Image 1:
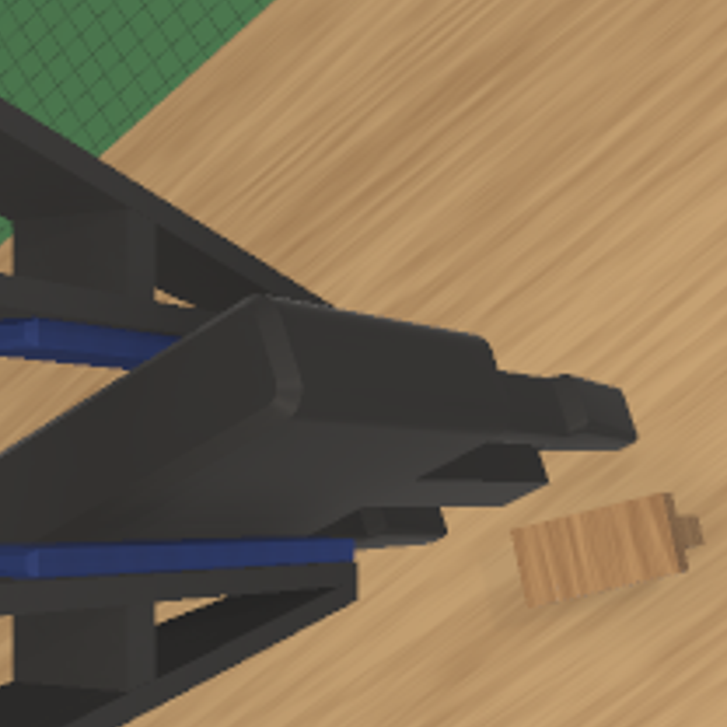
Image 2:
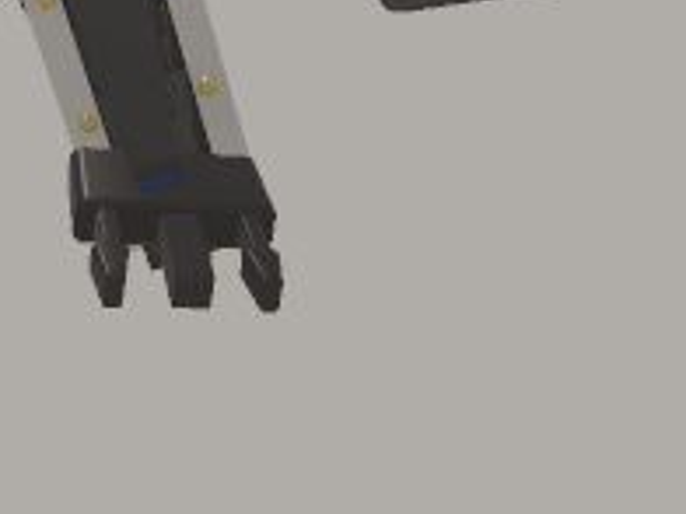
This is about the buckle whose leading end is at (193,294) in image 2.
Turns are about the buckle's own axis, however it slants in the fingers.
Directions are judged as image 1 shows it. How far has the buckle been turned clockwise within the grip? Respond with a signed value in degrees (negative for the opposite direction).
-23
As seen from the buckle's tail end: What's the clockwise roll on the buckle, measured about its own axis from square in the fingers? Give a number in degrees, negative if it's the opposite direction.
-23
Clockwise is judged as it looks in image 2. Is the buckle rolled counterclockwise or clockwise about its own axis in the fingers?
Clockwise
